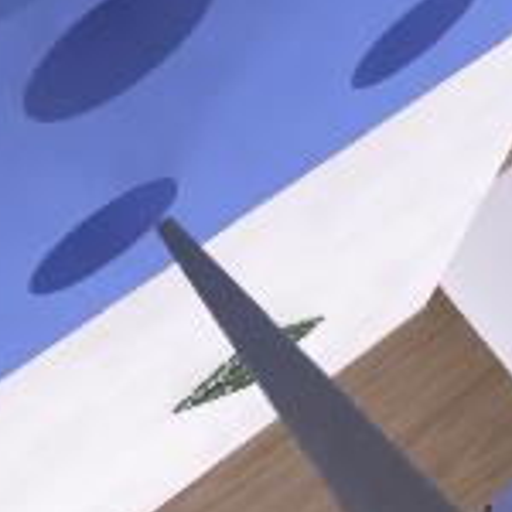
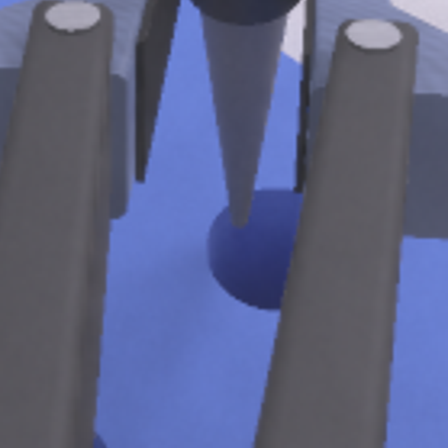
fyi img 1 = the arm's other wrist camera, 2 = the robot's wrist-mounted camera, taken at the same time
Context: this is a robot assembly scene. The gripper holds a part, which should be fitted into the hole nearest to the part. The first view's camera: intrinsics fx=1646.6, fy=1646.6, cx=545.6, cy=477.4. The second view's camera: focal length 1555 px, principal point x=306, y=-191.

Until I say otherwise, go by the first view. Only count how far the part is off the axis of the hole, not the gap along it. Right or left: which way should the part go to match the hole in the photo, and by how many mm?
Left, 5.4 mm
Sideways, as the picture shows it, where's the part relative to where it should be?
Too far right
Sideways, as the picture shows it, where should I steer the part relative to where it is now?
Further left
